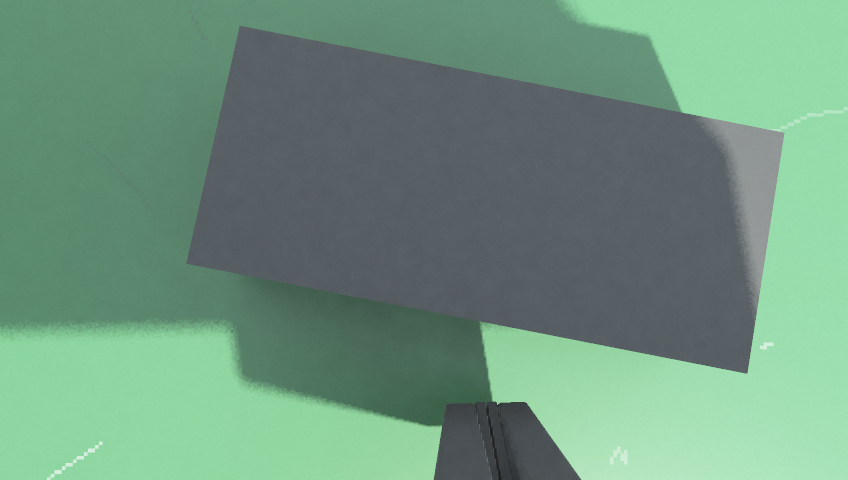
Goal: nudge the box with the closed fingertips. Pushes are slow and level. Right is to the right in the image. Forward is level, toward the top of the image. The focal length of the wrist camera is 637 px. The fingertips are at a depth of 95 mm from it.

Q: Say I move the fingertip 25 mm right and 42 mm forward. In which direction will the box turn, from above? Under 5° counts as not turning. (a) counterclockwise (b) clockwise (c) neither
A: a
